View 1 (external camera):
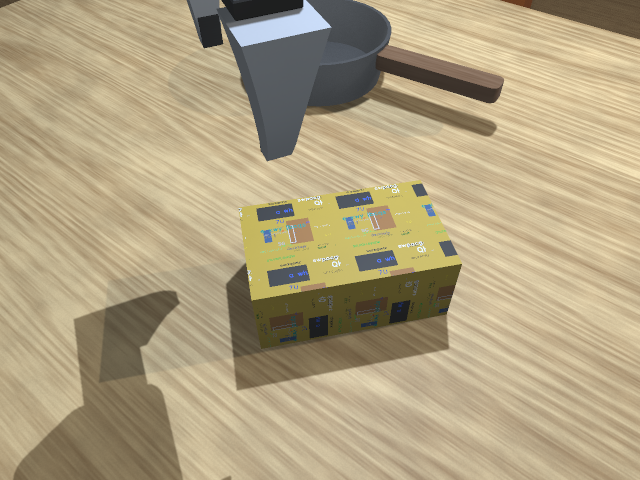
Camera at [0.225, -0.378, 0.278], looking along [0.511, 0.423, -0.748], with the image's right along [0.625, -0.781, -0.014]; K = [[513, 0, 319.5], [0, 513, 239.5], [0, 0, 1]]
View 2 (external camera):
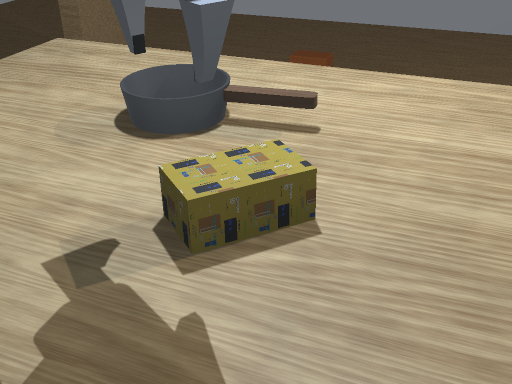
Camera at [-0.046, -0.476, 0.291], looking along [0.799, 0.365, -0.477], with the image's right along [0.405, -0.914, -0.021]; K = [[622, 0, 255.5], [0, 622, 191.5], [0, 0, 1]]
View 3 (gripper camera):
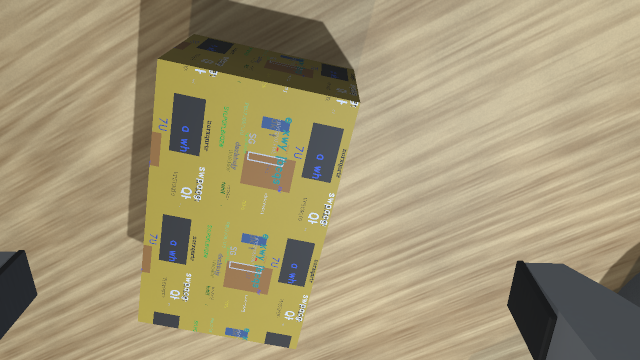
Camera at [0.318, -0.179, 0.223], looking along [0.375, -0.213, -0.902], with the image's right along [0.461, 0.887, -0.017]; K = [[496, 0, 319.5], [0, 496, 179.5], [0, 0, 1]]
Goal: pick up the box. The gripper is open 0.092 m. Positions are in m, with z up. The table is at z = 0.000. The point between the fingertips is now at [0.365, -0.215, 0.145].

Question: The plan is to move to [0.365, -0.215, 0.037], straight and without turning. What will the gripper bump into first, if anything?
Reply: The box

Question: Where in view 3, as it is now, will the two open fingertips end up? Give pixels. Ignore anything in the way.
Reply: [182, 105] and [418, 110]

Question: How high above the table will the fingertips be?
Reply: 0.037 m

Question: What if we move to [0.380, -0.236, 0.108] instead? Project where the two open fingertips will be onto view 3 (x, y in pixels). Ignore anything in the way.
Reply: [82, 260] and [410, 267]

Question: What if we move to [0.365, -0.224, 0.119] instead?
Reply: [63, 221] and [440, 229]
